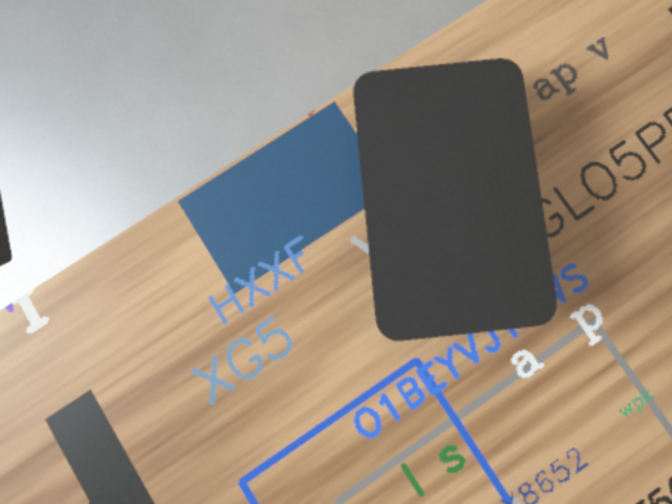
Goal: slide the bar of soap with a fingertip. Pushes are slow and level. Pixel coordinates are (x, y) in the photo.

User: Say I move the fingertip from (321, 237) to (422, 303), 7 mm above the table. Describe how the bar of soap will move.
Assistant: It slides, and turns counterclockwise by about 25° (seen from above).

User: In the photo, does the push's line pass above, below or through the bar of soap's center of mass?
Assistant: Below it

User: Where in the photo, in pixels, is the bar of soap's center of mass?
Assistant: (447, 199)

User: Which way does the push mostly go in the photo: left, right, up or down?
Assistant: right
